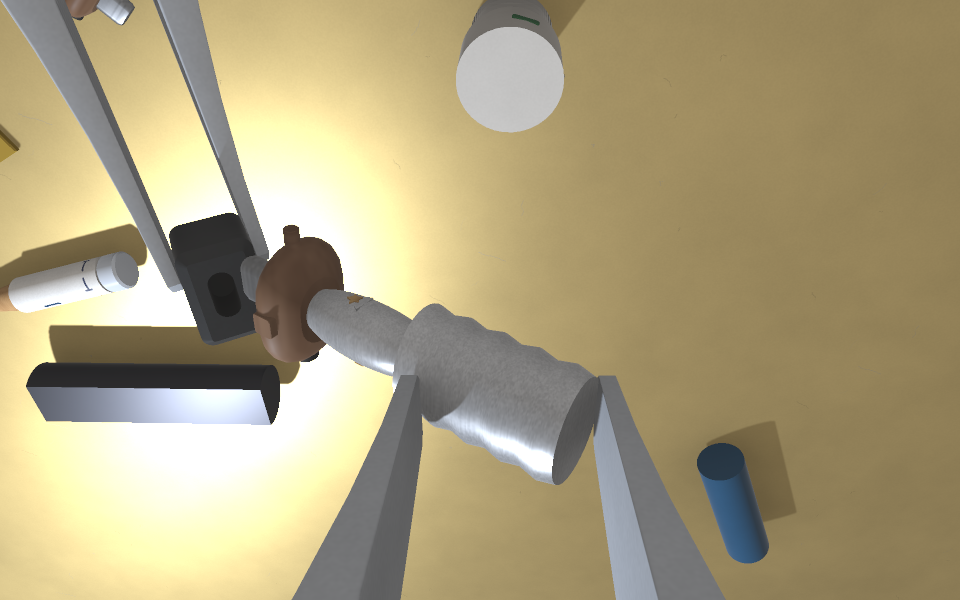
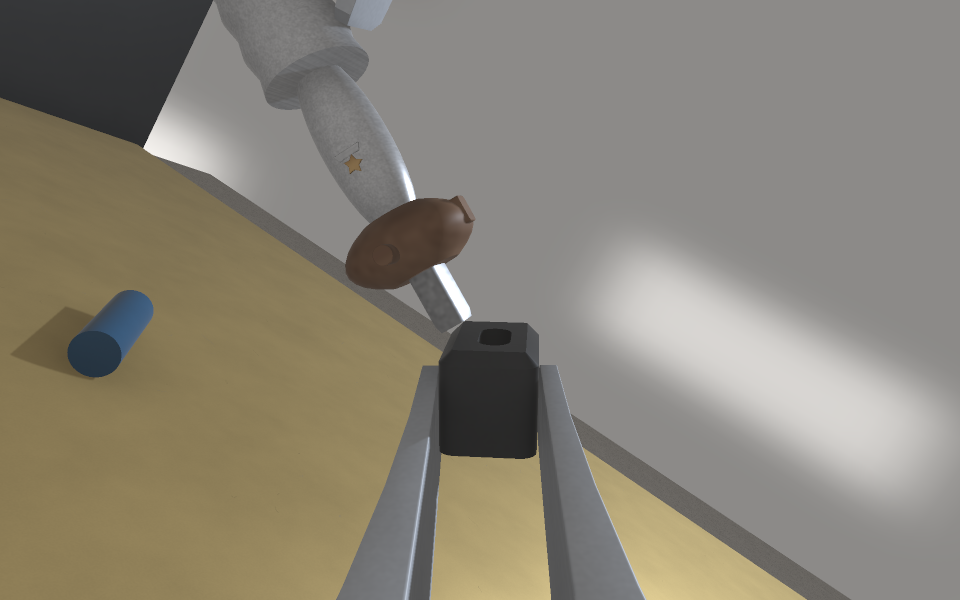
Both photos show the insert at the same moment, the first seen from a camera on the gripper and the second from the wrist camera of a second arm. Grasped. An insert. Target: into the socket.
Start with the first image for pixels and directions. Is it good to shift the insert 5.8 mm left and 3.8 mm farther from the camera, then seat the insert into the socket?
No. Tilt the insert's rear end 30° left and 10° closer to the camera, pivoting on its tip. Twist it 6° counterclockwise, as seen from its rear end. Then make that move, and push it straight in.

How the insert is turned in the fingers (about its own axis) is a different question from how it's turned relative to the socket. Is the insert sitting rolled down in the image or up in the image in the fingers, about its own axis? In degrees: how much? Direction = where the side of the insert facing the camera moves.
Up, 8°

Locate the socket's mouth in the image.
(224, 295)

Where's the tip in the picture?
(250, 276)

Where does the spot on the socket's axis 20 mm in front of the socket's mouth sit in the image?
(240, 344)

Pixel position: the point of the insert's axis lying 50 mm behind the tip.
(456, 374)

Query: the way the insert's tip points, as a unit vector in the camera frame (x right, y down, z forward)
[-0.83, -0.35, 0.44]

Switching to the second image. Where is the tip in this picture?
(456, 324)

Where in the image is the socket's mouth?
(495, 336)

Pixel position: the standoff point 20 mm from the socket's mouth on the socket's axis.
(496, 210)

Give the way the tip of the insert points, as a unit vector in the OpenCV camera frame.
[0.49, 0.87, 0.01]

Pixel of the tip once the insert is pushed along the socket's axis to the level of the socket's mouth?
(456, 342)

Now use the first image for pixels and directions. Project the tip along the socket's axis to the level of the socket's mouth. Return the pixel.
(247, 270)
